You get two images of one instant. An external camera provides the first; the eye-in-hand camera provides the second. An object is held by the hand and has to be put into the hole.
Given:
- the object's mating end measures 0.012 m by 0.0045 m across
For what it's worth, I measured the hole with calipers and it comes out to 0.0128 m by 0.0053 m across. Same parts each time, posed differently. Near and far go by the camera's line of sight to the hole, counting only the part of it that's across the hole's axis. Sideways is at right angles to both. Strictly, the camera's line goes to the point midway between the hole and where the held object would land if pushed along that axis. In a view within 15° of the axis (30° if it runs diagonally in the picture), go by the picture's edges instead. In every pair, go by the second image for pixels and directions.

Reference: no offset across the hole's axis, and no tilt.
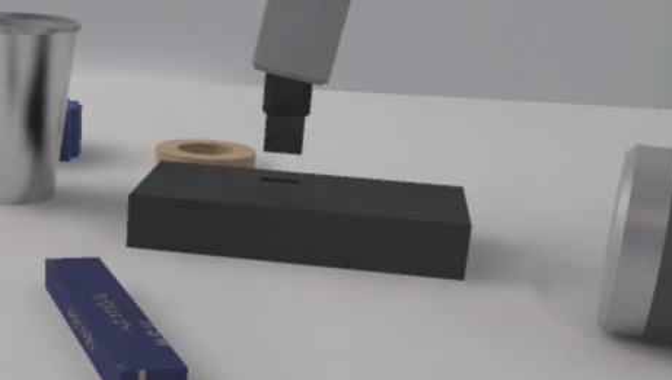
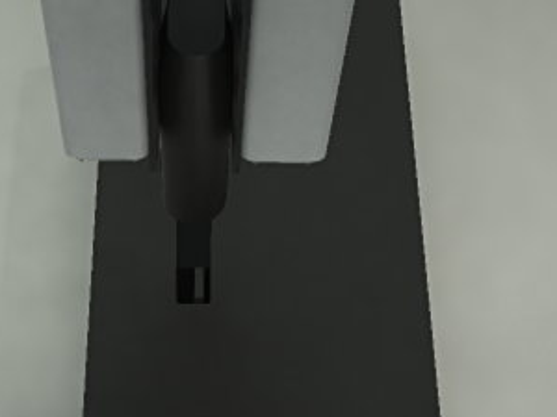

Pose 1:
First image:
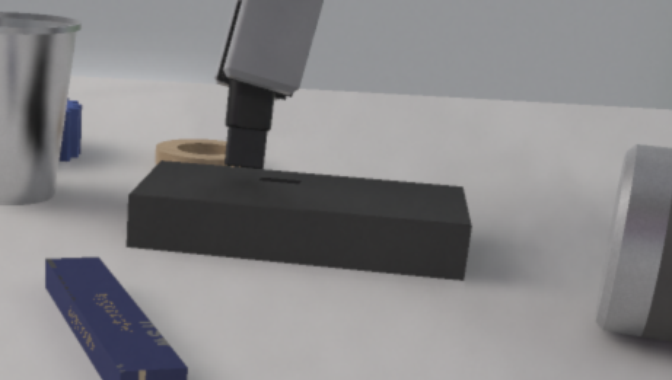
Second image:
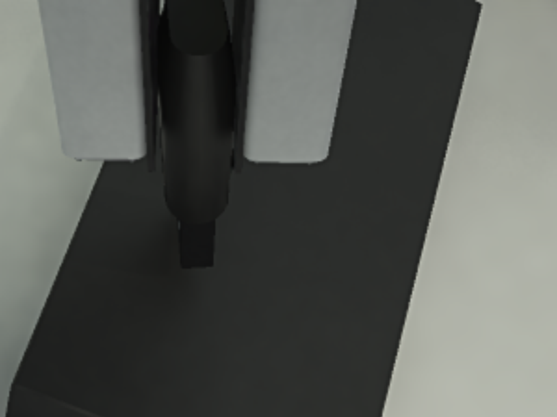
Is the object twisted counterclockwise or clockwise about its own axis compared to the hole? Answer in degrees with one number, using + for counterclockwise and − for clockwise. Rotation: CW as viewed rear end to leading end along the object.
21
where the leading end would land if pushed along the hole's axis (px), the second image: (187, 243)

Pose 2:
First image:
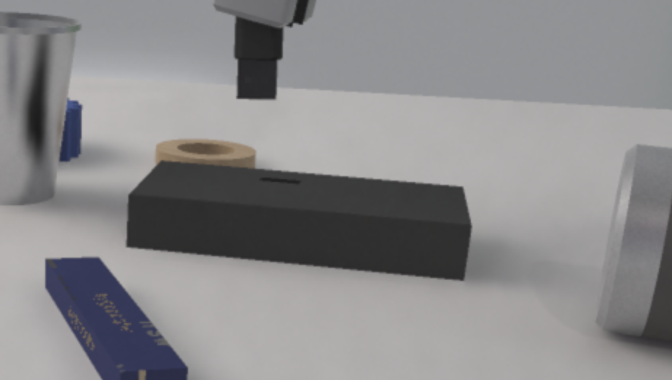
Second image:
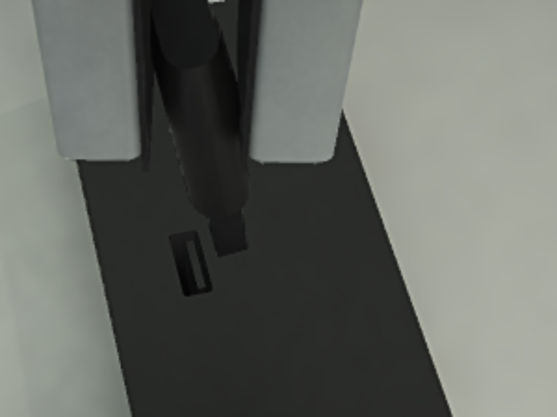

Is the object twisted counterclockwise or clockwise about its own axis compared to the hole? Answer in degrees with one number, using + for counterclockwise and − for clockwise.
0

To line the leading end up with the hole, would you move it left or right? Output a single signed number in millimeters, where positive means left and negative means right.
4.8
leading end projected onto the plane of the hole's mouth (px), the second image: (216, 306)

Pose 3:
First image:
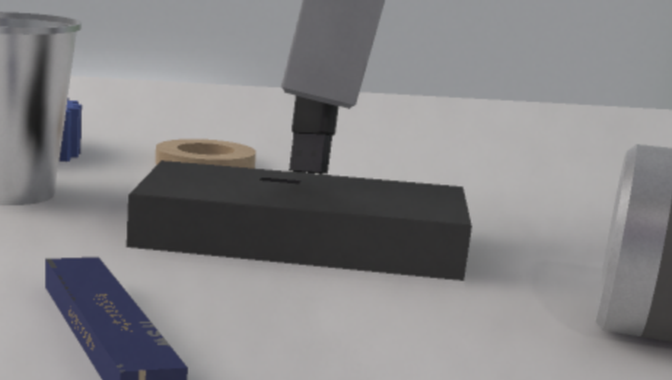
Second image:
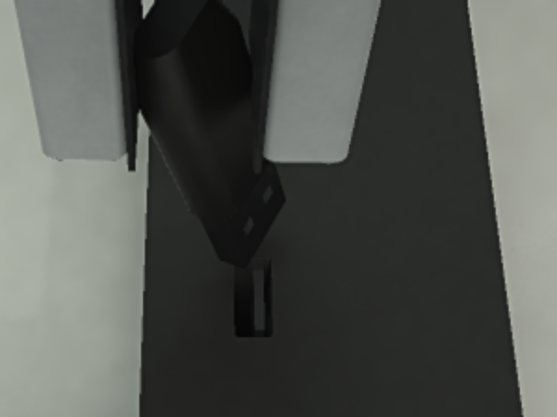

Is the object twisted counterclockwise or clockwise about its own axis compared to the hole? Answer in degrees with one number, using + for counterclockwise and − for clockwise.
-30

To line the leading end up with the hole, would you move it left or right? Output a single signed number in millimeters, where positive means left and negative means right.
-0.8
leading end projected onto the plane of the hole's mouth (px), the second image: (251, 244)
